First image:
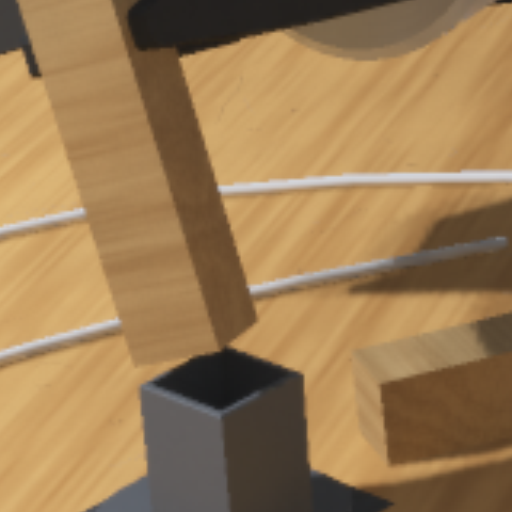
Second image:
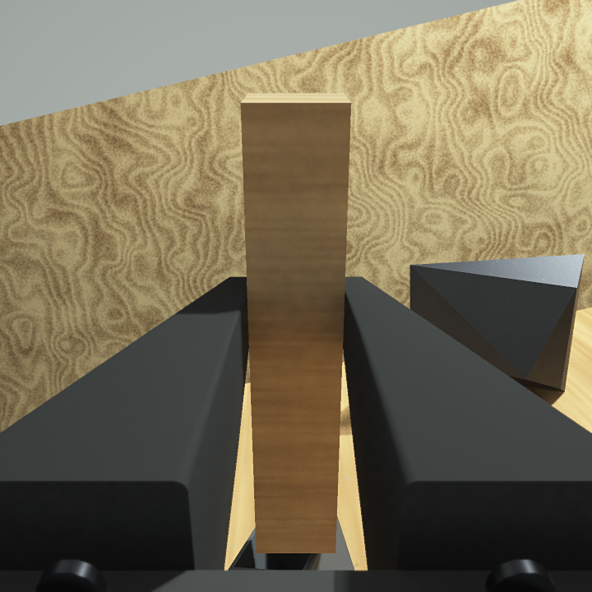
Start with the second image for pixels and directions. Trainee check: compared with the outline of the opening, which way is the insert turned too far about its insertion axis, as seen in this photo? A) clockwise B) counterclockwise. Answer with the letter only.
B
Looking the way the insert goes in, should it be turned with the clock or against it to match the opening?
With it
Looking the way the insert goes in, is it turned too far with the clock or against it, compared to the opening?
Against it
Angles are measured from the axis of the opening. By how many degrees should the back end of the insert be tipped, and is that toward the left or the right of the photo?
14°, toward the left.
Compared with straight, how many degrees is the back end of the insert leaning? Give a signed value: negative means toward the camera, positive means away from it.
-12°
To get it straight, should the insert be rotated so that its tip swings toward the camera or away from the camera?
Toward the camera
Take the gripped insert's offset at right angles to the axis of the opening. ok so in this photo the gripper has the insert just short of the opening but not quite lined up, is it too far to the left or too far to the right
too far to the right
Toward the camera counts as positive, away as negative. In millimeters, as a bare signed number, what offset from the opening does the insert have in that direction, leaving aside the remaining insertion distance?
3.1
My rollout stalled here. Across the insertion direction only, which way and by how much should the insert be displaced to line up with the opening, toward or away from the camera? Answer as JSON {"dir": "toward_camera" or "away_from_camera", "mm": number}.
{"dir": "away_from_camera", "mm": 3.1}
